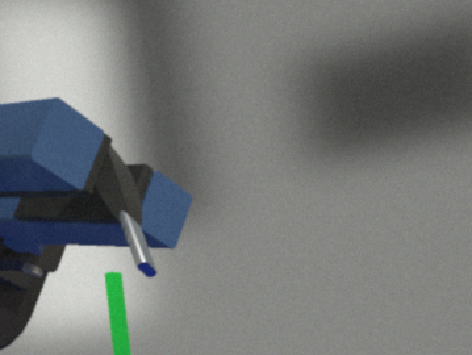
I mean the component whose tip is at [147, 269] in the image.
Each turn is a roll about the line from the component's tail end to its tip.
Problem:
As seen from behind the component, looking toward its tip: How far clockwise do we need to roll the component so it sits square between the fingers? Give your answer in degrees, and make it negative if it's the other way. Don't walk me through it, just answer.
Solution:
+10
